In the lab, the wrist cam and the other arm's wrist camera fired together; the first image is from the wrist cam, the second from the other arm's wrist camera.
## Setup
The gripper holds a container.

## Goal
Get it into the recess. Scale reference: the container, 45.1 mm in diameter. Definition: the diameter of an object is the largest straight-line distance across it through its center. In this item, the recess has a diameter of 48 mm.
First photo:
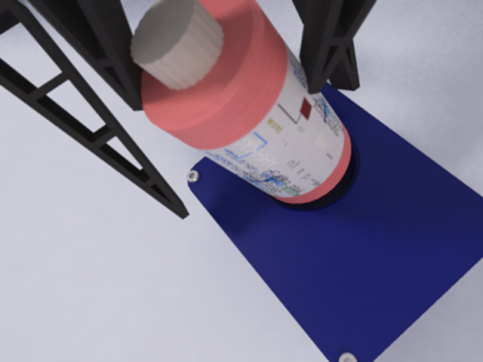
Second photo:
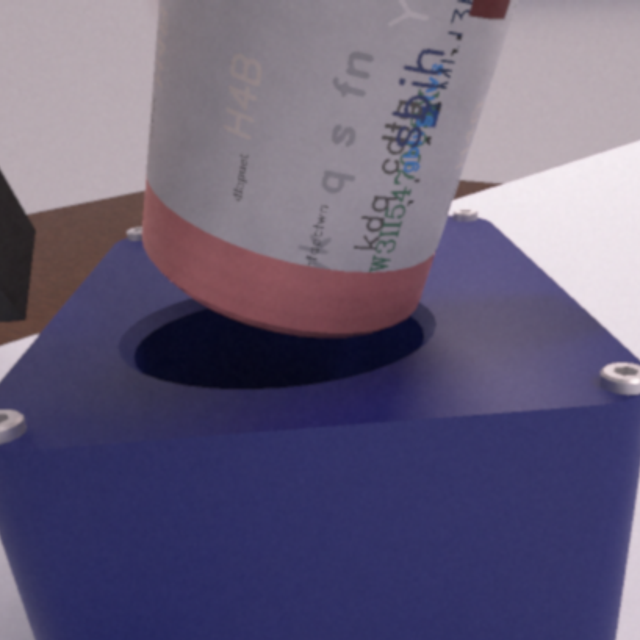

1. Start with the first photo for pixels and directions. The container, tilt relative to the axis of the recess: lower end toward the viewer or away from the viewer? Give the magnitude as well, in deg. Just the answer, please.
0 deg

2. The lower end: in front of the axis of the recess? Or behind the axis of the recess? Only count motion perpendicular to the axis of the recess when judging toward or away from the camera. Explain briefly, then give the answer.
The first photo: lower end at (303, 157), recess at (304, 161)
The second photo: lower end at (285, 269), recess at (280, 326)
Let g be the gap along the axis, d the offset away from the first photo's camera, and s the offset to the right in the first photo
s ≈ -0.2 mm
In the first photo it looks 1.7 mm out along the axis: 0.45 g + 0.89 d = 1.7
In the second photo it looks 9.2 mm out along the axis: 0.95 g - 0.25 d + 0.19 s = 9.2
Solving: g = 9.0 mm, d = -2.7 mm
Final answer: in front

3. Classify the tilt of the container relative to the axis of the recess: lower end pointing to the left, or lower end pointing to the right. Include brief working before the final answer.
Lower end at (303, 157)
50 mm back along its center line: (245, 104)
If it were straight, that would be at (292, 88)
The difference has a component of 49.5 px to the left
At about 2.96 px/mm, that's 49.5 / 2.96 = 16.7 mm
Its top leans asin(16.7 / 50) = 20° that way, so its lower end points to the right
Final answer: right

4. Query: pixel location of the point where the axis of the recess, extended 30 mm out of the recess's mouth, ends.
(299, 128)

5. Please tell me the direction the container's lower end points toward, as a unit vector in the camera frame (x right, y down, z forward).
[0.54, 0.31, 0.78]

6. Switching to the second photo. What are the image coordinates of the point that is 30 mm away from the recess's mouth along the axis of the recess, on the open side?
(259, 131)

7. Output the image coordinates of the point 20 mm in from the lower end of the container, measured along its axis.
(310, 146)

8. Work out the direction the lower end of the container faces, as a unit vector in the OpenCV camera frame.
[-0.27, 0.75, 0.60]

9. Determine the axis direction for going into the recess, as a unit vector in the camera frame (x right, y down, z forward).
[0.03, 0.87, 0.49]

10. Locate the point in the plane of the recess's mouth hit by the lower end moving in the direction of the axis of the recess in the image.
(290, 322)

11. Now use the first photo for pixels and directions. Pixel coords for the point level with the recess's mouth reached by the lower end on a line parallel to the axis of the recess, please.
(304, 166)

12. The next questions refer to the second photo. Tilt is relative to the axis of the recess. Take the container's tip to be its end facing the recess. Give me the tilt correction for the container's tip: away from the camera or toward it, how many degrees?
Toward the camera, 12°

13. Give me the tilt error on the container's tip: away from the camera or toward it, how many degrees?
Away from the camera, 12°
